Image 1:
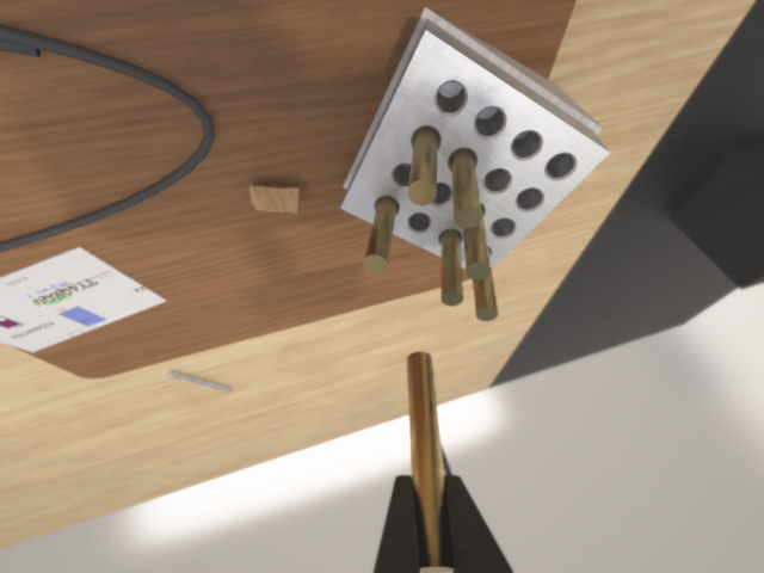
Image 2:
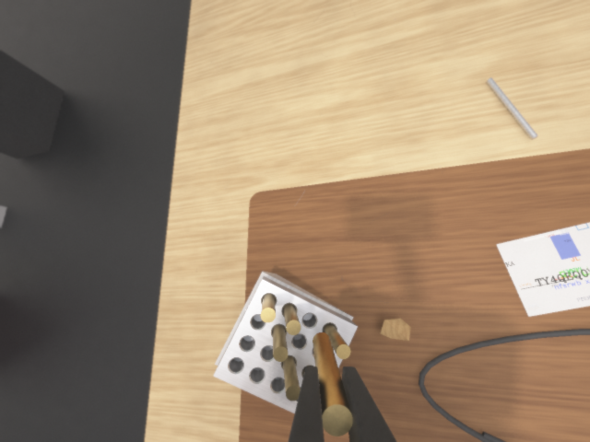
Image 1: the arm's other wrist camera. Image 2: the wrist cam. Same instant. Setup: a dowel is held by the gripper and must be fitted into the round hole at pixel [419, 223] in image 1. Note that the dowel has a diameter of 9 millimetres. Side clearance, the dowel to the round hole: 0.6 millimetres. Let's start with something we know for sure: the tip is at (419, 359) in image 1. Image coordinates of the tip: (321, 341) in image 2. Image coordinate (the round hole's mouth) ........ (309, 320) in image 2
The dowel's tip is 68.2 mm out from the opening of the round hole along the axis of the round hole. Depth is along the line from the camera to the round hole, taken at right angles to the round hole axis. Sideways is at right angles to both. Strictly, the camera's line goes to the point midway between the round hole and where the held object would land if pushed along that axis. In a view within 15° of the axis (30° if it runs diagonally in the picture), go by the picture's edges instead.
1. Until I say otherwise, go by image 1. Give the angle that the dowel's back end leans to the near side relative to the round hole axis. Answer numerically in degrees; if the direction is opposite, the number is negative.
1
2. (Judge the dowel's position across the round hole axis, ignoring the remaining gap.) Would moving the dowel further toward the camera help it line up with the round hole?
Yes
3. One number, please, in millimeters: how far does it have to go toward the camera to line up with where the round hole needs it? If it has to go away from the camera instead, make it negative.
+9.7 mm
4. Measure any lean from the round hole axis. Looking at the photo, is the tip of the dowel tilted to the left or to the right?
To the left.
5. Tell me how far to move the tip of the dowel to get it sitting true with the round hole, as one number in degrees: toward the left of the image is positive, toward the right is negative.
-6°
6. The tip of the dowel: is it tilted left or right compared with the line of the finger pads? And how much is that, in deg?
0°
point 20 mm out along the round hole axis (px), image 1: (417, 250)
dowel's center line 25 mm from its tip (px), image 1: (424, 429)
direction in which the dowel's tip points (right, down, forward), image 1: [0.00, -0.70, 0.72]
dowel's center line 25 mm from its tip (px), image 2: (326, 365)
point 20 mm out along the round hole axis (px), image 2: (313, 329)
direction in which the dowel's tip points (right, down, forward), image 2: [0.00, 0.04, 1.00]
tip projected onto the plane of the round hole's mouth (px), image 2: (304, 307)
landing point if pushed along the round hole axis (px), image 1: (425, 240)
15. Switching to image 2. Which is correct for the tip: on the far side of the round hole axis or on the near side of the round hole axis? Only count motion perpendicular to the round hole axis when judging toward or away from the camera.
near side
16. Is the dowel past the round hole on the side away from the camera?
No
